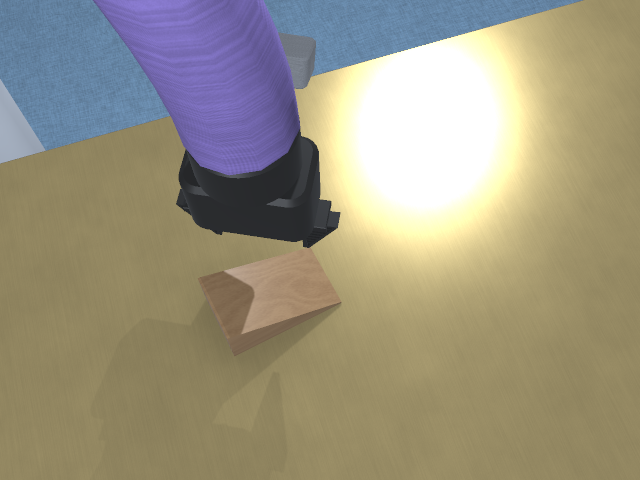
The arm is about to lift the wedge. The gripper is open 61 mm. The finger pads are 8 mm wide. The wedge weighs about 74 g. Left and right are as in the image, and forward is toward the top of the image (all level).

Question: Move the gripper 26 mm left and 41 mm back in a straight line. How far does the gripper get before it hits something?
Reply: All the way
